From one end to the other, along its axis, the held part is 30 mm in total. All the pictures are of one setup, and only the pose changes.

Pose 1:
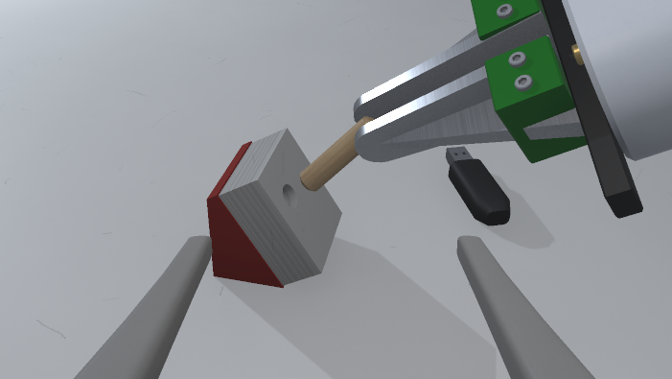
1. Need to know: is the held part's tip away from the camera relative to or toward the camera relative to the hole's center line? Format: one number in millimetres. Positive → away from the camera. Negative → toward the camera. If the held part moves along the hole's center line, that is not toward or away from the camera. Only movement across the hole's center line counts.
-2.0

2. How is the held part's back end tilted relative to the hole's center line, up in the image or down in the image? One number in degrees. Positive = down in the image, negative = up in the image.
-18

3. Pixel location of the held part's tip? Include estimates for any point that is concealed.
(306, 183)

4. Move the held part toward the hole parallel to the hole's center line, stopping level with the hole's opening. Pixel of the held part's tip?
(285, 192)

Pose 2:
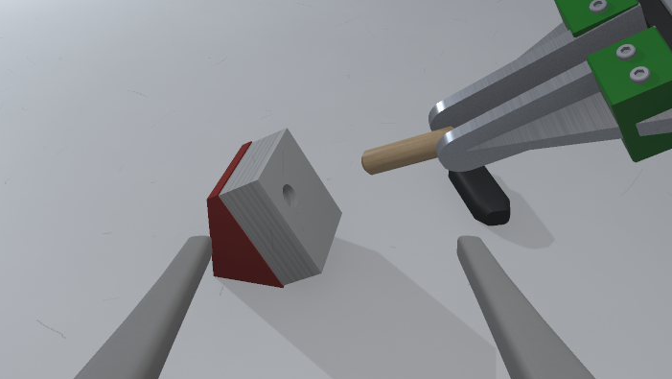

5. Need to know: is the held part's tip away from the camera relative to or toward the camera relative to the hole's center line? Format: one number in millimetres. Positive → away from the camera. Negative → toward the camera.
-1.3

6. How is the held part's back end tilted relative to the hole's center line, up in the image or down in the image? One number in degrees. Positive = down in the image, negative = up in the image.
5

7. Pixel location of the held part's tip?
(365, 163)

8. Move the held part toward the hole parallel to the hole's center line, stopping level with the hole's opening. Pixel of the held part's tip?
(287, 193)

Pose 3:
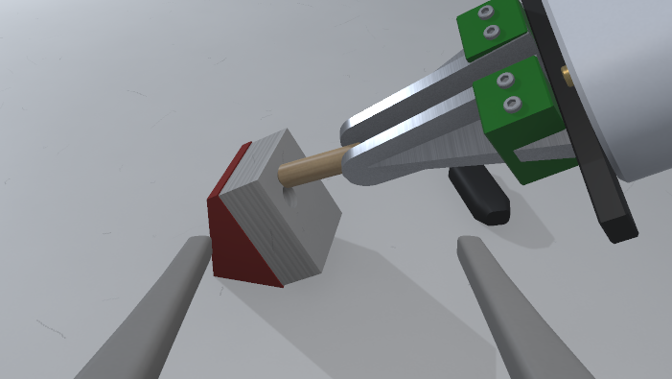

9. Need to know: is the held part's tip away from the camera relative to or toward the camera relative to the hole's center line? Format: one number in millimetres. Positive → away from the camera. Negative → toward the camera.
-5.6

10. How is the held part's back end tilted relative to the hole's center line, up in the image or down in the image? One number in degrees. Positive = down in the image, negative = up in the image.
5

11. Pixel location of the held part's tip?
(282, 176)

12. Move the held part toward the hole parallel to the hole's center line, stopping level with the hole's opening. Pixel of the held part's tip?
(274, 180)

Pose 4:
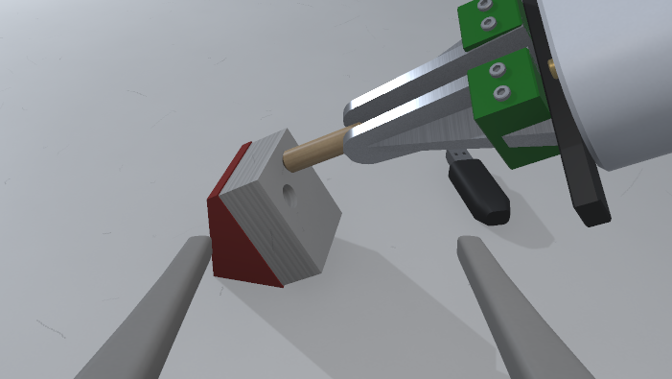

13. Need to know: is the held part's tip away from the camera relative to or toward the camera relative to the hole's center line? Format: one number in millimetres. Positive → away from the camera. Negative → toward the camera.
4.3

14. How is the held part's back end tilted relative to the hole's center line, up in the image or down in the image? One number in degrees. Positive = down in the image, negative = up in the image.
1

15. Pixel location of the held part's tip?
(286, 162)

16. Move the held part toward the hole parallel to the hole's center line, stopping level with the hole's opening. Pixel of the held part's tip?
(284, 163)

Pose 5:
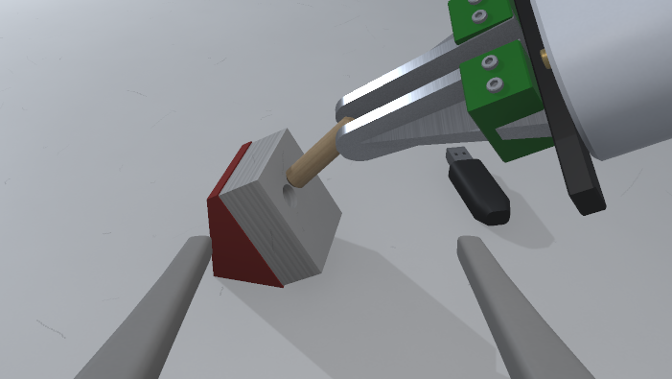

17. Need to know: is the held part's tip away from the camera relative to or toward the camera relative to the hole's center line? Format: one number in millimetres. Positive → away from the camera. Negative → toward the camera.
3.4

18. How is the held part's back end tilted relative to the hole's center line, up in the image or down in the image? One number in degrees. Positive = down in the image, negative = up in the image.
-18

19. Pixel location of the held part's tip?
(292, 180)

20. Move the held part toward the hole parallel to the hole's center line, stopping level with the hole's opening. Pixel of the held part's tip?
(290, 181)

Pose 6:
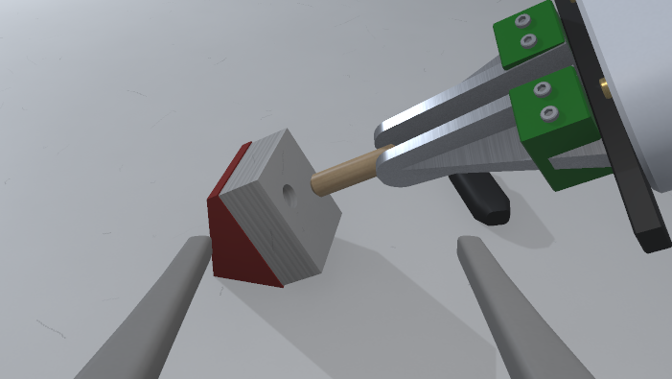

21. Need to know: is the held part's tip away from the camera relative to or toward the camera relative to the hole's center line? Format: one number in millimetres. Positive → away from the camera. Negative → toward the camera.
0.0

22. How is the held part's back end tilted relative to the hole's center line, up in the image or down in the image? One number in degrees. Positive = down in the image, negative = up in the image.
0

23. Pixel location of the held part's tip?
(314, 186)

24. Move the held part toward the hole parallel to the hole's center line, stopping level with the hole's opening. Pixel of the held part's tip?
(290, 196)

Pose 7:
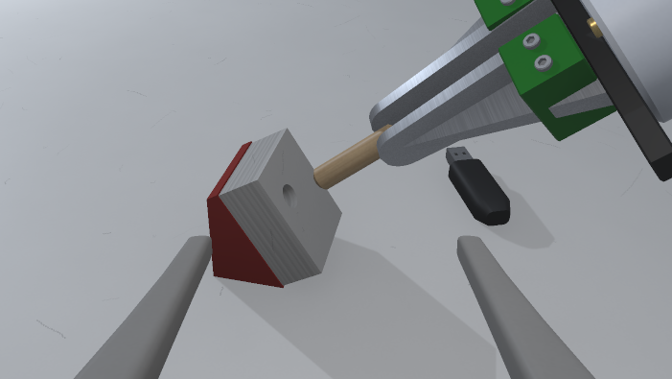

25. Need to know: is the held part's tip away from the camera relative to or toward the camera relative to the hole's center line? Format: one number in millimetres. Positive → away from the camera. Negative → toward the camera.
-1.0

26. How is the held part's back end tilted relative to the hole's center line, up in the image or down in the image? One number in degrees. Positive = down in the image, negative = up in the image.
-9

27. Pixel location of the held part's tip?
(318, 180)

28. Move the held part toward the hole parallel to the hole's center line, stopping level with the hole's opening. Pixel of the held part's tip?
(287, 192)

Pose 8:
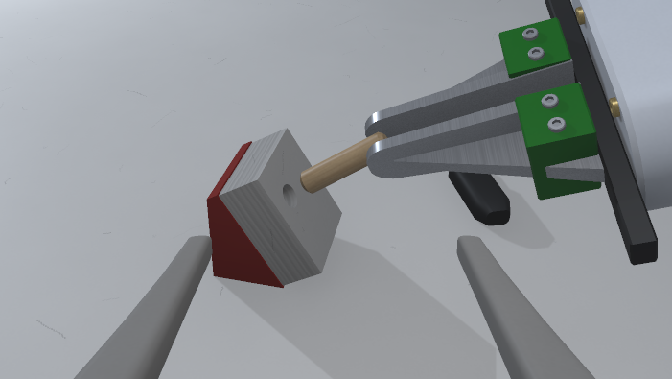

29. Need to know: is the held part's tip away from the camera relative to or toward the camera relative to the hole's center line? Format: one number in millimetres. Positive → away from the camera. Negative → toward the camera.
-2.4

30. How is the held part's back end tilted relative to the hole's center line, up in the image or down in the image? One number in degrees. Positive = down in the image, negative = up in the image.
-6

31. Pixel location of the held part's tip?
(304, 184)

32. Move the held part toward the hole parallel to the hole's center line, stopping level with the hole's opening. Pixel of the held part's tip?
(284, 191)
